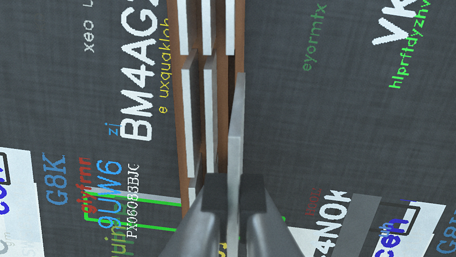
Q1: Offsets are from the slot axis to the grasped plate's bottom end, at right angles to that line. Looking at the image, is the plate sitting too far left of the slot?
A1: No
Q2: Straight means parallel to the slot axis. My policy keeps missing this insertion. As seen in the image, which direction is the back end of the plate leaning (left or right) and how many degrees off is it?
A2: Left, 2 degrees
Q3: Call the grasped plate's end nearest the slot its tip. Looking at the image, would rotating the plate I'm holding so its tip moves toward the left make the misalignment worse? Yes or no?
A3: No
